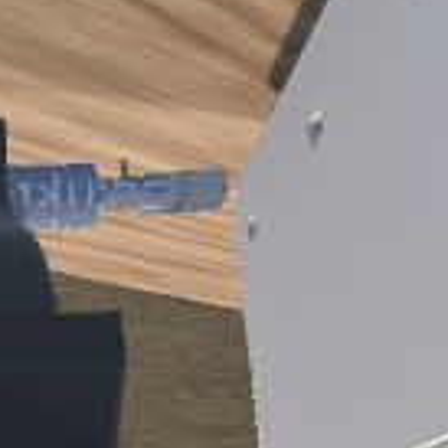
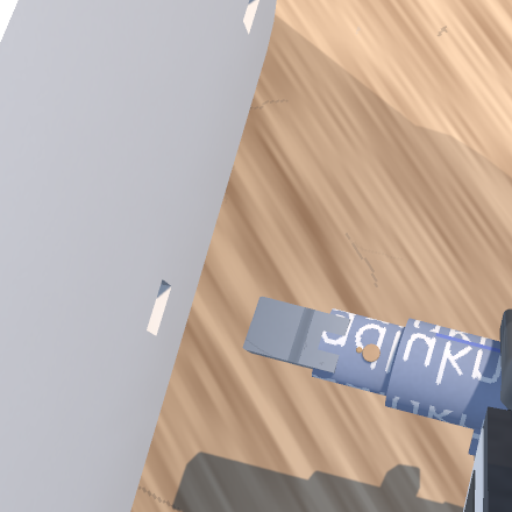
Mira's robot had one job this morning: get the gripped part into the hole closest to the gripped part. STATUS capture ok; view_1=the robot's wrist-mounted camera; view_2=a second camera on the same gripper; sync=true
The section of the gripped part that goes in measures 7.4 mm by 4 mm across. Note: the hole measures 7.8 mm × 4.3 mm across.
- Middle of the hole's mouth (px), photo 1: (314, 127)
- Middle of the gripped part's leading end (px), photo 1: (222, 189)
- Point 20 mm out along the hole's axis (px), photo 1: (193, 138)
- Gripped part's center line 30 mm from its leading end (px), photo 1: (28, 198)
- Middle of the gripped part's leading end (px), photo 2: (254, 324)
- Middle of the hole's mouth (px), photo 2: (159, 307)
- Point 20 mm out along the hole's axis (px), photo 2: (291, 331)
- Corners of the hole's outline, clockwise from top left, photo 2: (162, 279), (171, 286), (156, 335), (146, 330)
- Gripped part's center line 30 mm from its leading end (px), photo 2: (466, 379)
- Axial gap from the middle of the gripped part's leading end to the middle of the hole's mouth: 1.7 cm
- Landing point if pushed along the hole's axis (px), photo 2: (133, 302)
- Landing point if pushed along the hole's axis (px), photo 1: (327, 179)

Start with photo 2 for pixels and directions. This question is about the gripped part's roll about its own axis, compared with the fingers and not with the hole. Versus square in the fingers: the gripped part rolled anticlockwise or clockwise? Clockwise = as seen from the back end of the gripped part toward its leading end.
Clockwise

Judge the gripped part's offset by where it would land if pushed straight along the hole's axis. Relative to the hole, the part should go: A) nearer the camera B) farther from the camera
B

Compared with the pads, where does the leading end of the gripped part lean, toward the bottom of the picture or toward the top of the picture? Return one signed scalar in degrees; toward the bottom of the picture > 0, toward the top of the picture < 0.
-2

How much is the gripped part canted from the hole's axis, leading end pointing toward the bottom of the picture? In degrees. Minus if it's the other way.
-4

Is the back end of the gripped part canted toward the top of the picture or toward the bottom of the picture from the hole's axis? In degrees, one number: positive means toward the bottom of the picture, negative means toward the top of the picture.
4

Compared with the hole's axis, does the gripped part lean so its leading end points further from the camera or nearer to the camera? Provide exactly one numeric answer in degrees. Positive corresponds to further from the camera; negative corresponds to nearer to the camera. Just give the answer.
0

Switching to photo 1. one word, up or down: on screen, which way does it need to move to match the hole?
up

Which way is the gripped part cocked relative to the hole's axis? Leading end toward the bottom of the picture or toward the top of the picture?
Down
